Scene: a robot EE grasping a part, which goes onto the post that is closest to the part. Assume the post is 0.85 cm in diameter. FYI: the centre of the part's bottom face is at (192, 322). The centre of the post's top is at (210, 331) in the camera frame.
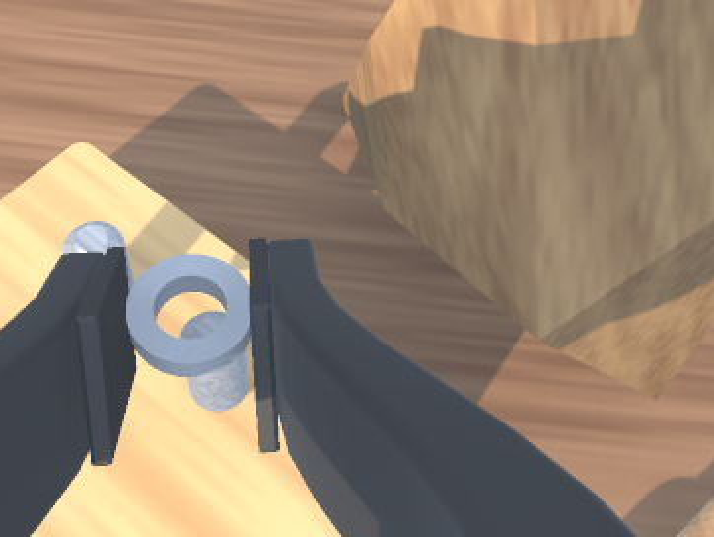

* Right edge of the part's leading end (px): (252, 312)
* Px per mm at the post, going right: 7.7
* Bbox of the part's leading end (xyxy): [129, 270, 253, 378]
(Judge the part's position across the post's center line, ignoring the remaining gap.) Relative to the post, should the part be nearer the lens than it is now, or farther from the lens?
Farther
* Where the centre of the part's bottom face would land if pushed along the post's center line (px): (194, 337)
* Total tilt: 2.2 degrees
